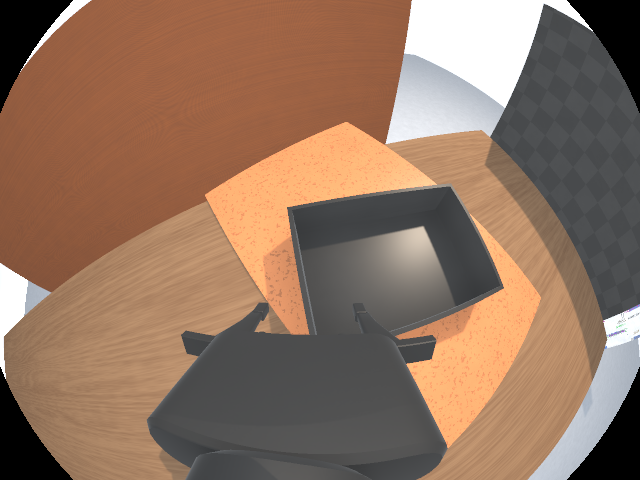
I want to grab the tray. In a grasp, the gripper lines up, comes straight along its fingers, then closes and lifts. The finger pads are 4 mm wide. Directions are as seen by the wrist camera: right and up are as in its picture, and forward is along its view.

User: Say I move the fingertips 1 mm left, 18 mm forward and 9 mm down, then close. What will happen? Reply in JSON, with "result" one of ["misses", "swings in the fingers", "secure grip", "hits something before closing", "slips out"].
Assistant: {"result": "secure grip"}

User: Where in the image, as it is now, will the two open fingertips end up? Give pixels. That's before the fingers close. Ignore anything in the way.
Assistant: [273, 311] and [347, 311]

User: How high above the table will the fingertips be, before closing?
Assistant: 28 mm

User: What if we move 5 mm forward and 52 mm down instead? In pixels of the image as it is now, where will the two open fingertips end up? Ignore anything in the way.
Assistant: [274, 365] and [348, 366]

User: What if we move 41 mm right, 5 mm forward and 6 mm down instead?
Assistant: [327, 314] and [404, 310]

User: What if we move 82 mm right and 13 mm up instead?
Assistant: [386, 289] and [454, 283]
